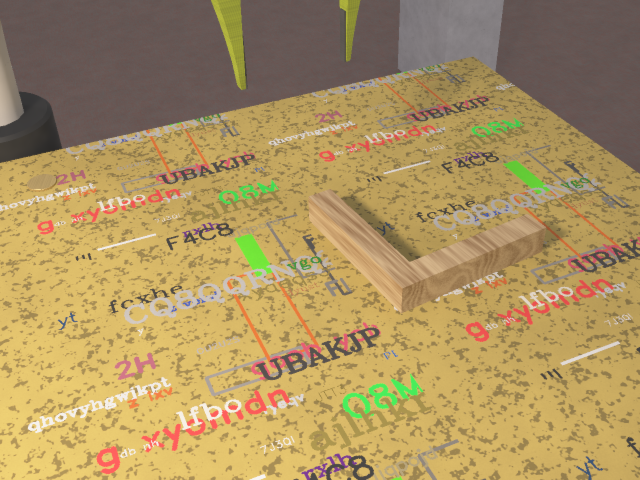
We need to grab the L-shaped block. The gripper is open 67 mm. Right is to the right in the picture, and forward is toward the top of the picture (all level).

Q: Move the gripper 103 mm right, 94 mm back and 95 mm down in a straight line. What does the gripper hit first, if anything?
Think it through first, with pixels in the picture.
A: Path of the gripper's tip: [295, 73] to [472, 287]
Height above the table: 117 mm to 22 mm
Nothing is in the way.
Answer: Nothing
